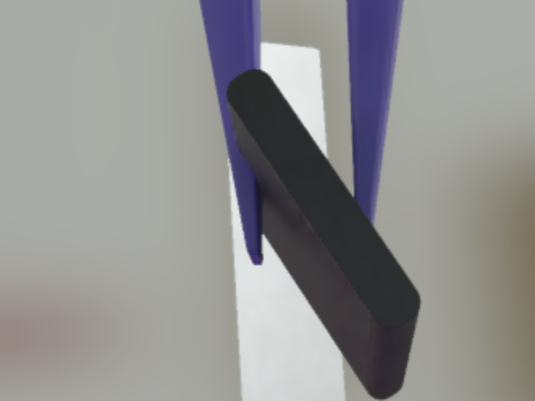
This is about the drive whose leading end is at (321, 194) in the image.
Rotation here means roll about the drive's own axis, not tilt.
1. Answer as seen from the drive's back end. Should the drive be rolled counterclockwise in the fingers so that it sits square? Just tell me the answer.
yes
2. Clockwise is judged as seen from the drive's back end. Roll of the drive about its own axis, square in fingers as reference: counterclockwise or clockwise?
clockwise
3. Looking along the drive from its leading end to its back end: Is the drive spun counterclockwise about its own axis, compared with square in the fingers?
yes
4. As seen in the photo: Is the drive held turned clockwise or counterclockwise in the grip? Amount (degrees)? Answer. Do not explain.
31.4° counterclockwise
